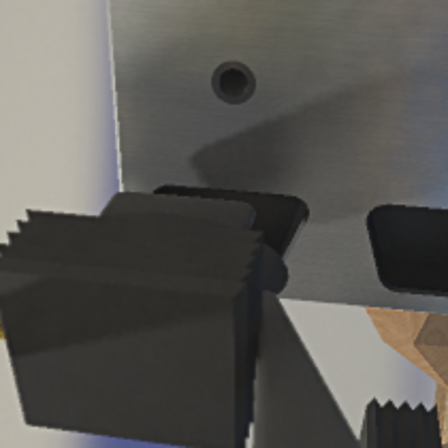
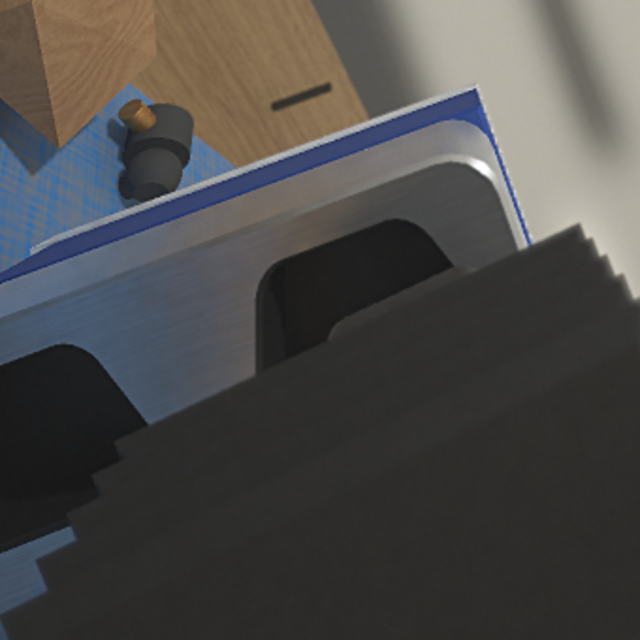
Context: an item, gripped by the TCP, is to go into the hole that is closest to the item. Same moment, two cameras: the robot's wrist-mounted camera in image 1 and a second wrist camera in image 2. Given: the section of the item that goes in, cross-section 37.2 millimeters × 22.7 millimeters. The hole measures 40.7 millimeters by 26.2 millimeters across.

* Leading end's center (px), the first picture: (186, 233)
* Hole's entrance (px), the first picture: (228, 235)
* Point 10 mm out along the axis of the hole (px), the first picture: (224, 255)
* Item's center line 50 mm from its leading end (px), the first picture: (126, 354)
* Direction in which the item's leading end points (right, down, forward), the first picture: [0.17, -0.57, 0.80]
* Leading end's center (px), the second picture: (426, 356)
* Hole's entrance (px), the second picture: (361, 320)
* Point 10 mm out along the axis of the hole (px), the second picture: (351, 350)
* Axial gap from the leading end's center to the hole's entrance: 9 mm
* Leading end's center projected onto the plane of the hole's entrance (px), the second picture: (429, 328)
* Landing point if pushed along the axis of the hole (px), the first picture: (191, 215)
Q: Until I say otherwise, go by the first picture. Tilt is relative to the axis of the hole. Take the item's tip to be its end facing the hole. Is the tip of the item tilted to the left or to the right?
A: The tip is tilted to the right.
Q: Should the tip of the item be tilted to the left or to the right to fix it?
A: The tip should be tilted to the left.
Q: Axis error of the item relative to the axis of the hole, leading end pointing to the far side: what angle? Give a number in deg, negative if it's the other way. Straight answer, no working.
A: 1.1
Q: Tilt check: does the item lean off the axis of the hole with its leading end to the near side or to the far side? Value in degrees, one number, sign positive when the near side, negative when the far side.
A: -1.1
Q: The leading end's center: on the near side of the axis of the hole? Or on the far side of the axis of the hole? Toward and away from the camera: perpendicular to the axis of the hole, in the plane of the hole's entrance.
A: Near side
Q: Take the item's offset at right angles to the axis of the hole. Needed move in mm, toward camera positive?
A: -3 mm
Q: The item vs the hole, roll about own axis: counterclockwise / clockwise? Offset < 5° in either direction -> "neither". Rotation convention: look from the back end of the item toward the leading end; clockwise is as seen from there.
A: neither
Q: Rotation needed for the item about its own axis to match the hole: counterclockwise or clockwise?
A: Clockwise
